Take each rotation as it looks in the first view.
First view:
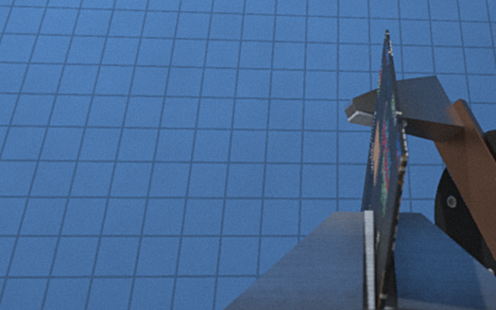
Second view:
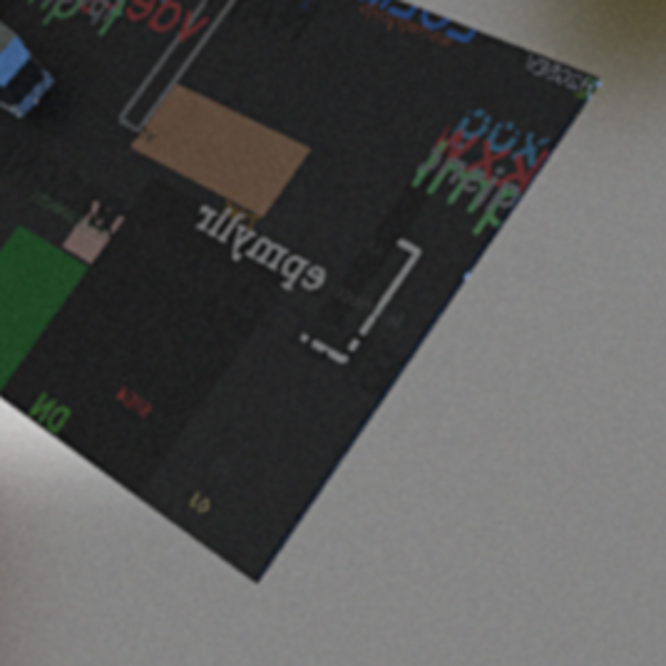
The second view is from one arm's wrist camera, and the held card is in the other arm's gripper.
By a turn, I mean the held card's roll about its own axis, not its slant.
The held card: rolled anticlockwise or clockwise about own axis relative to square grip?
Clockwise
